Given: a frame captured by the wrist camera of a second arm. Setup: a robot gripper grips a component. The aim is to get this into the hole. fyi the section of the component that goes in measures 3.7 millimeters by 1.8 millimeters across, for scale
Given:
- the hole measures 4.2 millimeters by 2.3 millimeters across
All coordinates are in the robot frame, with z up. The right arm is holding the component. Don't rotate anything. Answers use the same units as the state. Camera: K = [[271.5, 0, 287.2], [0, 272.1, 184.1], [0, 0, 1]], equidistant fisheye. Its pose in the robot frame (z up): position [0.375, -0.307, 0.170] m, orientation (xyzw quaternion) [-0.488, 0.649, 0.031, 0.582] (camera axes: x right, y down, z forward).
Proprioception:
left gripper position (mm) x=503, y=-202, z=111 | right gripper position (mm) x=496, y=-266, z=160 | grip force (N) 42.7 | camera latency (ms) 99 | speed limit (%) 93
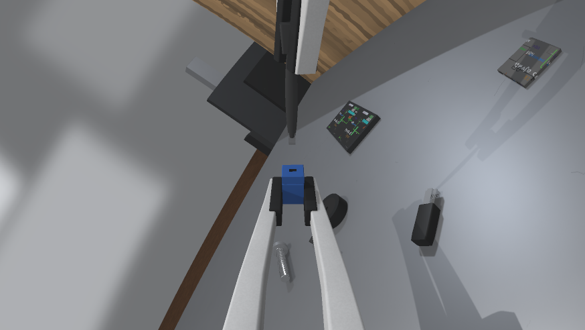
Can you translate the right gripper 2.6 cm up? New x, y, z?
x=496, y=-266, z=186
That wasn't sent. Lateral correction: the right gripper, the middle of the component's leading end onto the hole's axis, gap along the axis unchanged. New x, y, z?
x=496, y=-266, z=160
